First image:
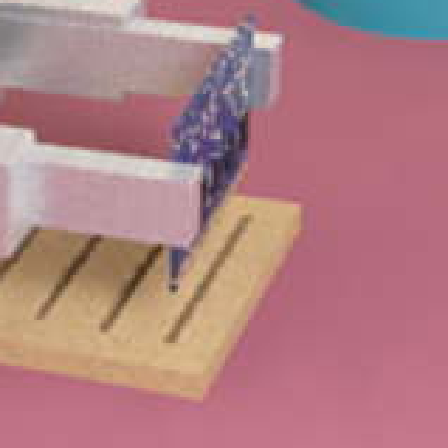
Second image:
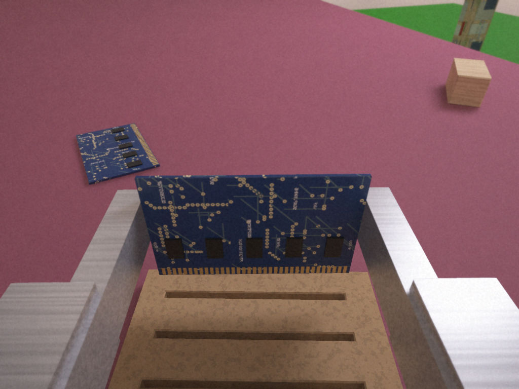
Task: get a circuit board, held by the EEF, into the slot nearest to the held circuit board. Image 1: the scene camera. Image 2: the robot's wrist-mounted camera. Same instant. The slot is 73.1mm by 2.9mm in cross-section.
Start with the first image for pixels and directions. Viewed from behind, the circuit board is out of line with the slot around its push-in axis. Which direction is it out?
Counterclockwise
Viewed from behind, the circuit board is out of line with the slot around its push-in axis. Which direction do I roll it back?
Clockwise
